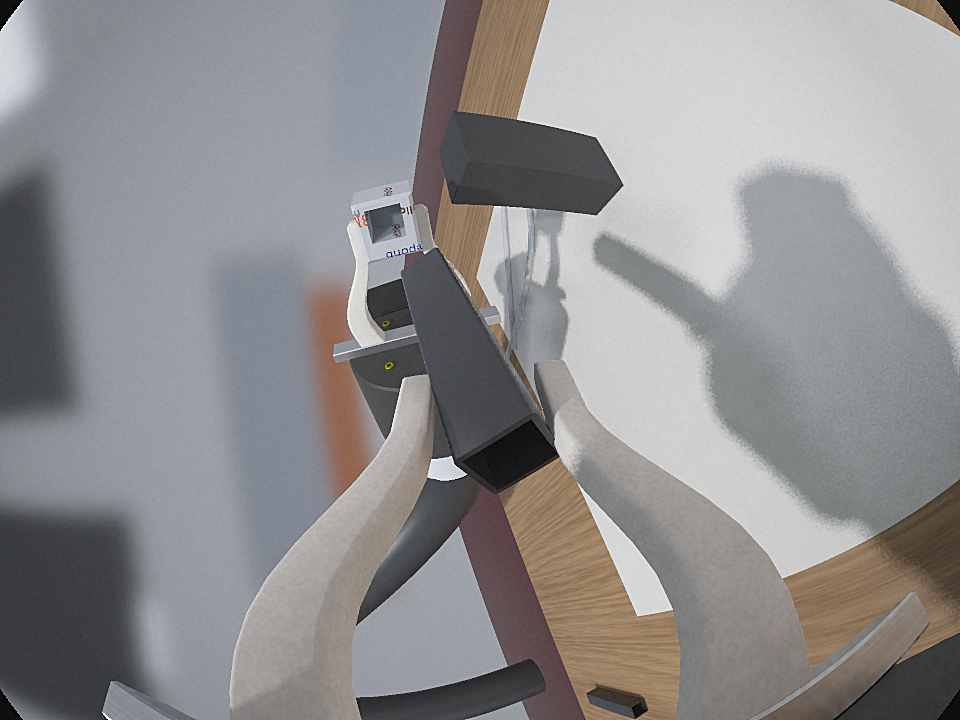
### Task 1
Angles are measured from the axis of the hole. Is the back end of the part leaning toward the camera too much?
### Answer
Yes
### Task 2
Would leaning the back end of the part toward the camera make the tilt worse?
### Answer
Yes
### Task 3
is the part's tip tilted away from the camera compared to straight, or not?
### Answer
yes
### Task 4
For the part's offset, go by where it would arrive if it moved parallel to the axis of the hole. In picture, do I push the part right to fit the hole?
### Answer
No
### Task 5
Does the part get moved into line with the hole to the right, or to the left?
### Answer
left
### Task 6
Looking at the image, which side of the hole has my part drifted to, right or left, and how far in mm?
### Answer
Right, 12.9 mm
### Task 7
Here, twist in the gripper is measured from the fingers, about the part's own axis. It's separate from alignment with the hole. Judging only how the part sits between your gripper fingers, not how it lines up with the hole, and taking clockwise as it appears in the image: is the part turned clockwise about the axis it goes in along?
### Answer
No
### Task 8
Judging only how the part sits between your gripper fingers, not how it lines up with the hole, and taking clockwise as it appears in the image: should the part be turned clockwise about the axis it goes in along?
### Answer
Yes
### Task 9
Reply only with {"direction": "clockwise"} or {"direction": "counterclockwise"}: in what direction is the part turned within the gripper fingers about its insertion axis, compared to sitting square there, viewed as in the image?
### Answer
{"direction": "counterclockwise"}
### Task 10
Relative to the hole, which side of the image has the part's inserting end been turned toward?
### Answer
Left
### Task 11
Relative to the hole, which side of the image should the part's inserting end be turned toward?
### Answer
Right
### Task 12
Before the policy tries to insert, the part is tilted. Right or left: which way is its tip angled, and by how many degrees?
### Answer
Left, 3 degrees
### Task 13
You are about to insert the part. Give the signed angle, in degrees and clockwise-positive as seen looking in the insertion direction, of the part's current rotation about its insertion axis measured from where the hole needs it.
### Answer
-23°
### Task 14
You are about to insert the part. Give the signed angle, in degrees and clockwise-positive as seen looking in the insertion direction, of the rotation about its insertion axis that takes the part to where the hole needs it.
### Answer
+23°
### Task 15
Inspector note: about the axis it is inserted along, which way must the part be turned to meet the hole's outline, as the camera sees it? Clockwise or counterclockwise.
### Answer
clockwise
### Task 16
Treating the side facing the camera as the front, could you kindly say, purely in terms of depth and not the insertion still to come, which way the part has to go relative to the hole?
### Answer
Toward the front
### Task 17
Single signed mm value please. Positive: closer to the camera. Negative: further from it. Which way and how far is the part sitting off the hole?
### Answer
-6.3
